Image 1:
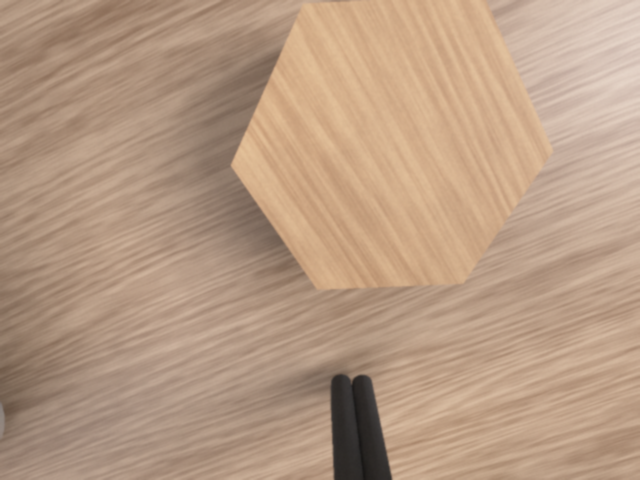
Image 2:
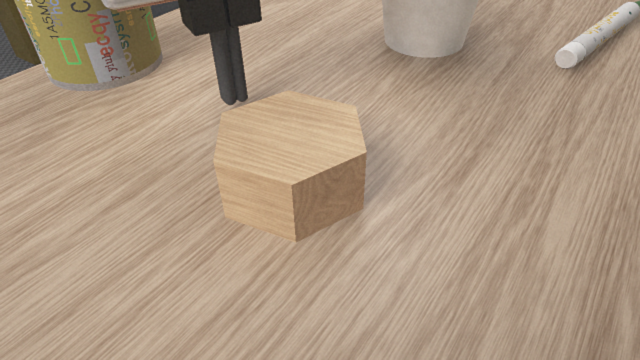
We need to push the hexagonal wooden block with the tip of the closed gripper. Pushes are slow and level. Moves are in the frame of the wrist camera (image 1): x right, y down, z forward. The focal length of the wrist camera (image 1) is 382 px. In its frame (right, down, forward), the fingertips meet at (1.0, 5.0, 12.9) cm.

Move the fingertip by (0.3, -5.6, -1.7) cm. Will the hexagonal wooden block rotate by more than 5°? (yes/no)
no

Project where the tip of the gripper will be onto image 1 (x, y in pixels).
(365, 220)

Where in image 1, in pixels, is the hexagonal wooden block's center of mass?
(380, 152)
